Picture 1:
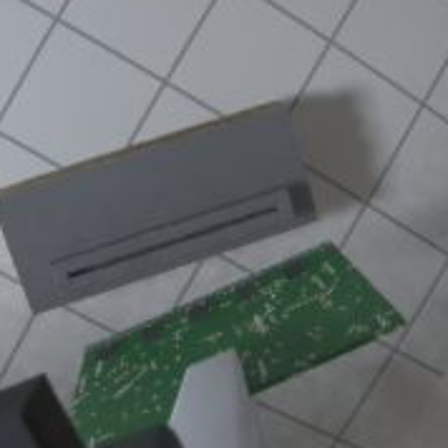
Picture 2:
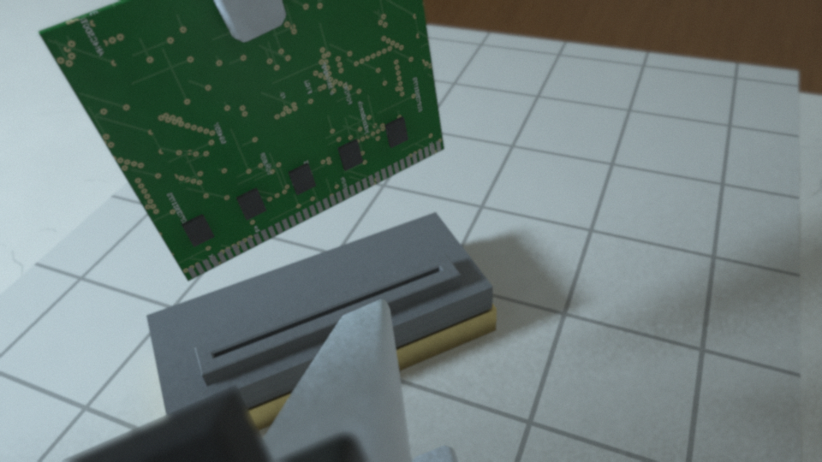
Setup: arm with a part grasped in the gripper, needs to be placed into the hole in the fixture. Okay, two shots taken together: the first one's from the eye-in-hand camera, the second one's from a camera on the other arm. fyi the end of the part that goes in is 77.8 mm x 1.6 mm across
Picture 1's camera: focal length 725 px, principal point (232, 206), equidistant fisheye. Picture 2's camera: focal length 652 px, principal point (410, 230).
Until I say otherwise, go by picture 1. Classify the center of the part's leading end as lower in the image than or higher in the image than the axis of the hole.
Lower
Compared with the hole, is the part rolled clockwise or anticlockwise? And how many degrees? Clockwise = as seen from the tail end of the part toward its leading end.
7° anticlockwise
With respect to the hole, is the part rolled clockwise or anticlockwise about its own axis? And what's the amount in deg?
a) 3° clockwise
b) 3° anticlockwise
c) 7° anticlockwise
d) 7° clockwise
c
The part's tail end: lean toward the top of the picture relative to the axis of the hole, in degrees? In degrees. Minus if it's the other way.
-1
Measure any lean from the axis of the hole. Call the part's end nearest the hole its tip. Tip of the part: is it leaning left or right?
Right.
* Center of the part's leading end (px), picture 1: (207, 296)
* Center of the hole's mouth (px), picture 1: (174, 241)
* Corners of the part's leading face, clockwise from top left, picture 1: (91, 344), (323, 242), (325, 246), (93, 348)
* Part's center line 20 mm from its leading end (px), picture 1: (212, 320)
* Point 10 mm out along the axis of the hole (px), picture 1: (177, 248)
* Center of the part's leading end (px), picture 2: (323, 210)
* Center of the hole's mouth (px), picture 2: (332, 309)
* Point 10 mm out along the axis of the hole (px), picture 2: (327, 288)
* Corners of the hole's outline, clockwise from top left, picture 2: (217, 350), (435, 267), (437, 271), (218, 355)
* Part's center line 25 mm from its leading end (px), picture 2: (298, 135)
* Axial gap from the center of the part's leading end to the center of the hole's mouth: 47 mm
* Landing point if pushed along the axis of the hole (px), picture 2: (346, 321)
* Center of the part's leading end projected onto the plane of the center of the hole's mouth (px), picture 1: (187, 258)
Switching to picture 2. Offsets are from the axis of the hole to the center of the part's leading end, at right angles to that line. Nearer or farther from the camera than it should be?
nearer
